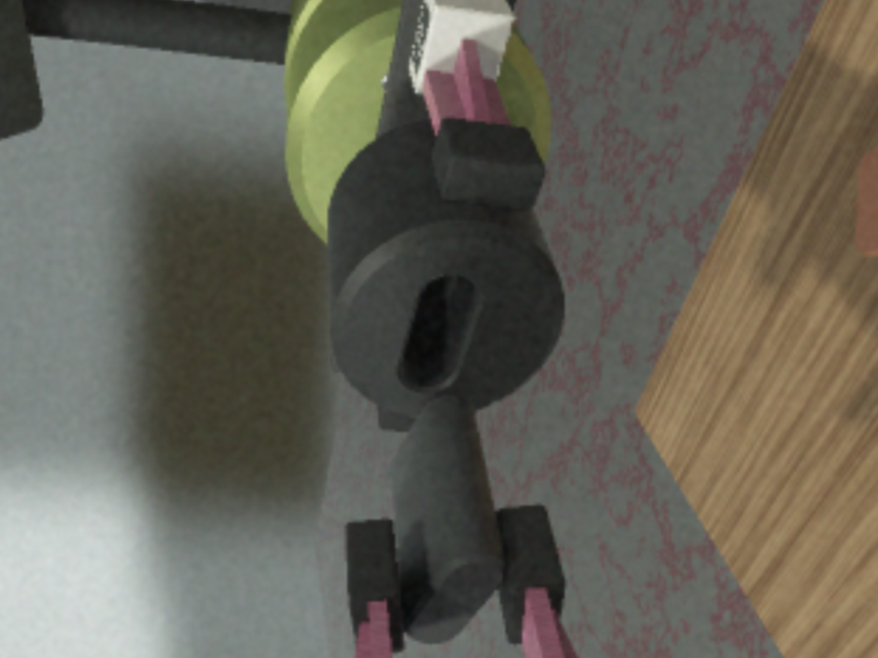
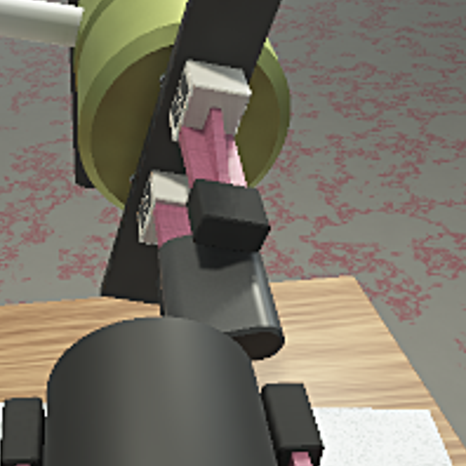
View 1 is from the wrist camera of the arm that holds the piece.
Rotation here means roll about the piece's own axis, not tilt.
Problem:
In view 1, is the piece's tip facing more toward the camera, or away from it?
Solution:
Away

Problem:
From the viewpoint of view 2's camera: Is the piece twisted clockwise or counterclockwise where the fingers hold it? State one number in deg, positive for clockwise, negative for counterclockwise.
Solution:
-27.0

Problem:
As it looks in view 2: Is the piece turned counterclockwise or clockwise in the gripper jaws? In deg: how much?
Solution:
Counterclockwise, 27.0°

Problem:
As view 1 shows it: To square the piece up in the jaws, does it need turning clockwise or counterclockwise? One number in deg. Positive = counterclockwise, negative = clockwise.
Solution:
27.0
